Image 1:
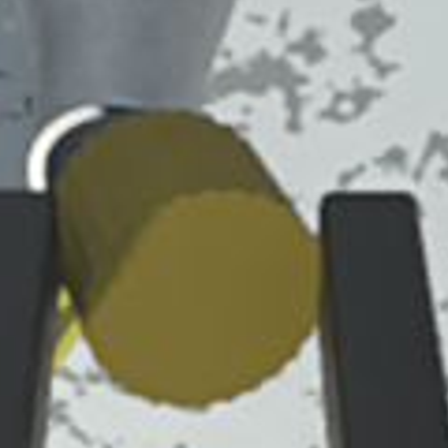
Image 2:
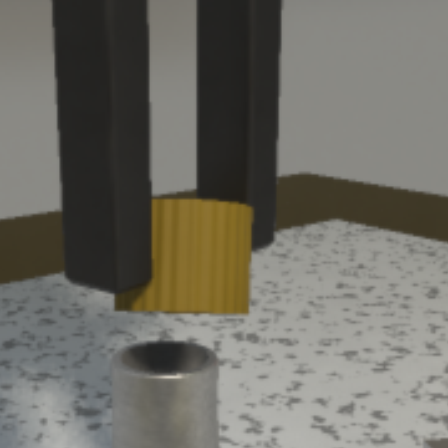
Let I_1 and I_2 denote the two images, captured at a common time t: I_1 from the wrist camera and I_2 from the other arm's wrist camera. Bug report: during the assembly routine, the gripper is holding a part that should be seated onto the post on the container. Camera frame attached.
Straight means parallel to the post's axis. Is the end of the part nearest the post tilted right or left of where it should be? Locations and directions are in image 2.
left
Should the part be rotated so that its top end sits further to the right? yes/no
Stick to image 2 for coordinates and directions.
no
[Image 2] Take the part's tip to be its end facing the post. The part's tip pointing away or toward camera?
toward
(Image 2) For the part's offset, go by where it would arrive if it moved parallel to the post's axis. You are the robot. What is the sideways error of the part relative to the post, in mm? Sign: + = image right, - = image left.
+2.9 mm
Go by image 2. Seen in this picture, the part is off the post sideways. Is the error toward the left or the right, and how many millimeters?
Toward the right, 2.9 mm
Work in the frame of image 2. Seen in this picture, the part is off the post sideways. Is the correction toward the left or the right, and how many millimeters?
Toward the left, 2.9 mm
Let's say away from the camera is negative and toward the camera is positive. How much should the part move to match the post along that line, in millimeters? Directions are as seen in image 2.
+3.6 mm
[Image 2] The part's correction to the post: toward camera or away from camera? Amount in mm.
Toward camera, 3.6 mm.
